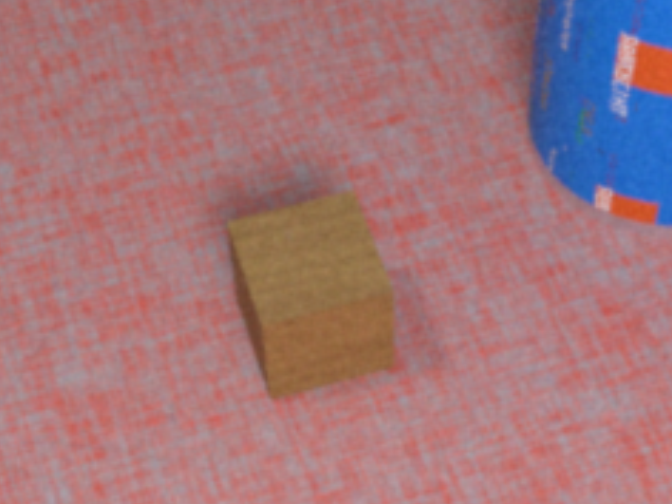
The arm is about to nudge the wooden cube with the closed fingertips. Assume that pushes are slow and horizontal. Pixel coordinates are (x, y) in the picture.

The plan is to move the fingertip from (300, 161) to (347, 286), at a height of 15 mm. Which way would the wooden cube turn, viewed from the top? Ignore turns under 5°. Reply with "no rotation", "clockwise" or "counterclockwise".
clockwise
